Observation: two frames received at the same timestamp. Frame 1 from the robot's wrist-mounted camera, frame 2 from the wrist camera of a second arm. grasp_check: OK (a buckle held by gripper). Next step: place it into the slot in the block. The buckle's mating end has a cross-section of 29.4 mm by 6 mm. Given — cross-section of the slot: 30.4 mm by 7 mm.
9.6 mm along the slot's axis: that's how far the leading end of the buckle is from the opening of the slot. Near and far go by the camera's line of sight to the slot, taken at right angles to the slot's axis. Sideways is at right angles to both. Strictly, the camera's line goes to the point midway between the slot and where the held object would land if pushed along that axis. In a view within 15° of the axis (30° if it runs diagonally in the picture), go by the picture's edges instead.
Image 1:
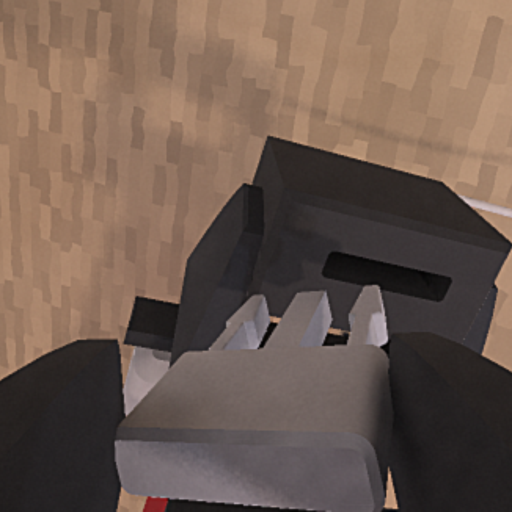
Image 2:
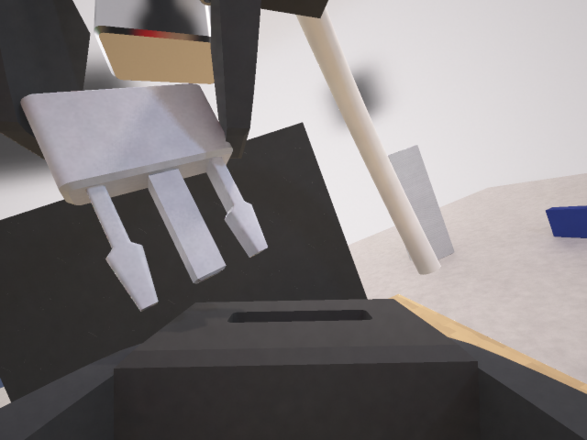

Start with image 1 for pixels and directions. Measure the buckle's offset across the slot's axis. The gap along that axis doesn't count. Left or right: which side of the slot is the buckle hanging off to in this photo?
left

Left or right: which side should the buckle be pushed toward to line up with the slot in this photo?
right

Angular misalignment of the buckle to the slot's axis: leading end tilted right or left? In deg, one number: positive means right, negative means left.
17

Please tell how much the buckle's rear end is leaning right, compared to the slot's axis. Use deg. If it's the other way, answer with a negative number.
-17

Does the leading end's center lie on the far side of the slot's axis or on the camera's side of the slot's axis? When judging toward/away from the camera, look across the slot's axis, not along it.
camera's side

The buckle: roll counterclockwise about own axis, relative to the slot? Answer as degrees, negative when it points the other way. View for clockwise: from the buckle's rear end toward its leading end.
32

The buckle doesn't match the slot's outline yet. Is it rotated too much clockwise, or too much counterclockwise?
It's rotated too much counterclockwise.

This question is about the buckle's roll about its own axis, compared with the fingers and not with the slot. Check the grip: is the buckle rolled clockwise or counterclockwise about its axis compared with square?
counterclockwise

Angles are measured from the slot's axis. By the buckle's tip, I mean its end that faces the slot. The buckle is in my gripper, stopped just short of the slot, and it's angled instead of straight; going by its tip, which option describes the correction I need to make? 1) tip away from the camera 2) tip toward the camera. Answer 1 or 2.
2

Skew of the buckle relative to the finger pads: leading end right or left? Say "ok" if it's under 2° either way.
right
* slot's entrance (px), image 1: (388, 277)
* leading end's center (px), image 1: (315, 305)
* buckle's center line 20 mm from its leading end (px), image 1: (287, 360)
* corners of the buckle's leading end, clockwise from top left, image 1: (251, 295), (378, 284), (385, 315), (257, 323)
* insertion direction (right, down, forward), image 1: [-0.09, -0.31, 0.95]
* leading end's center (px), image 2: (210, 276)
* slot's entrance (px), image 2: (299, 315)
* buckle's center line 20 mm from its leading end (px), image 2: (168, 190)
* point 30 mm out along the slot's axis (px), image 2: (297, 178)
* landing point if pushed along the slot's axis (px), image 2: (210, 324)
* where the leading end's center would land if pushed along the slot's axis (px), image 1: (306, 276)

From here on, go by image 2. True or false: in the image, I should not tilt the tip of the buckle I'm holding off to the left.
False

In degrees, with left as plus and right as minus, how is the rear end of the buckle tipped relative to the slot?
+26°
